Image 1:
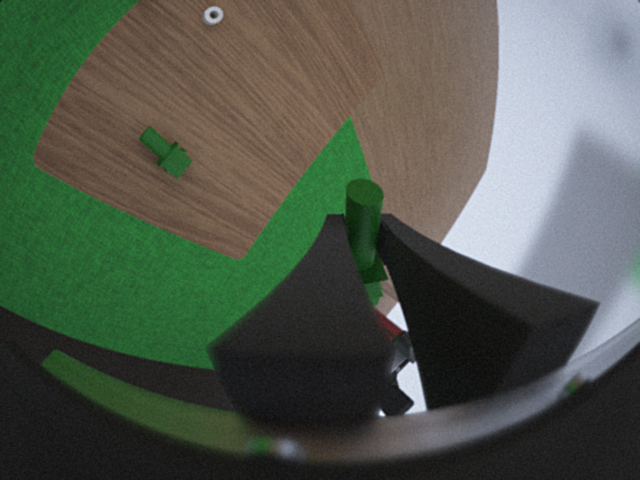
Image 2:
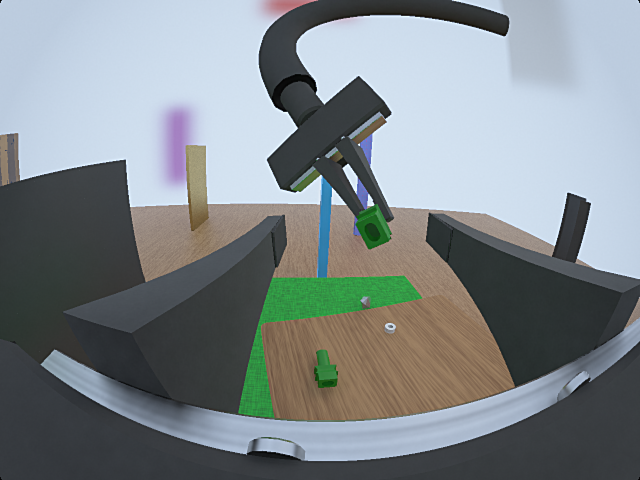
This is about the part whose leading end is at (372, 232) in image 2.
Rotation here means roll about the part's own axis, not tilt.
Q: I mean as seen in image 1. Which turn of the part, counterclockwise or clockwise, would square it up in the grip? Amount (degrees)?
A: clockwise, 9°
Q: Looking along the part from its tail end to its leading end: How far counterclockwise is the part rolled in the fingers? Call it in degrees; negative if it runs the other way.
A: 9
